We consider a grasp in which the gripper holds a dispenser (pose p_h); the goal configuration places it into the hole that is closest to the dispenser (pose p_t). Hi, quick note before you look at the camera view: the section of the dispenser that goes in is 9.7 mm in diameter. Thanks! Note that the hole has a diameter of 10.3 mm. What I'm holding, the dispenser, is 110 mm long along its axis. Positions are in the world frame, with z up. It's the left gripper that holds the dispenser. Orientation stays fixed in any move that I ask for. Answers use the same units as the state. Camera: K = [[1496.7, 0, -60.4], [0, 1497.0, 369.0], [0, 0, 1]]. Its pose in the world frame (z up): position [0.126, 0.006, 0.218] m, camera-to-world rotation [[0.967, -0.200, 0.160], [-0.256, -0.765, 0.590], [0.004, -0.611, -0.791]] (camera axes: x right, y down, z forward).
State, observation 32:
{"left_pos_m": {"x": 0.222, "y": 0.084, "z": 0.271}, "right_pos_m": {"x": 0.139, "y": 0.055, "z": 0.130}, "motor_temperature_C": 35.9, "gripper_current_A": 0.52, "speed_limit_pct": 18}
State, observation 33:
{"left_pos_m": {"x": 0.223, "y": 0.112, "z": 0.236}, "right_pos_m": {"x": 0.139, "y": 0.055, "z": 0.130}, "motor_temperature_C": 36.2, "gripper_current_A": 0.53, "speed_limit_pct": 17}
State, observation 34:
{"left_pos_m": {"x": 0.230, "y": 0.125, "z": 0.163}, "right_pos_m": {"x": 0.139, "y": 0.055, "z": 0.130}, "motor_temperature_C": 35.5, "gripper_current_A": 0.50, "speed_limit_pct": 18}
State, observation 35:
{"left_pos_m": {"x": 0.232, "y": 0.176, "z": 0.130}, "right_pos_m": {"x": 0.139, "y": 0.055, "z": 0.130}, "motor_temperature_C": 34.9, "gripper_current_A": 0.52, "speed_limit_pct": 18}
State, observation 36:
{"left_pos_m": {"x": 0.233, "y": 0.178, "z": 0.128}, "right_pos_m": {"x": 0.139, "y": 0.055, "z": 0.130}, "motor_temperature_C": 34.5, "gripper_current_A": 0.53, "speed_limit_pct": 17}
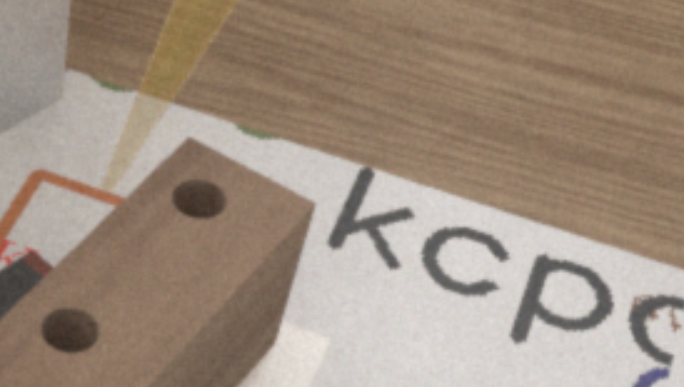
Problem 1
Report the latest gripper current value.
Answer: 0.53 A

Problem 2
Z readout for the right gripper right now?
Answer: 0.130 m

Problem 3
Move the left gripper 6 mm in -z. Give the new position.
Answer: {"x": 0.233, "y": 0.178, "z": 0.122}

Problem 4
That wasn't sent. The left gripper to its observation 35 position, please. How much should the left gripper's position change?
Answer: {"x": -0.001, "y": -0.002, "z": 0.002}
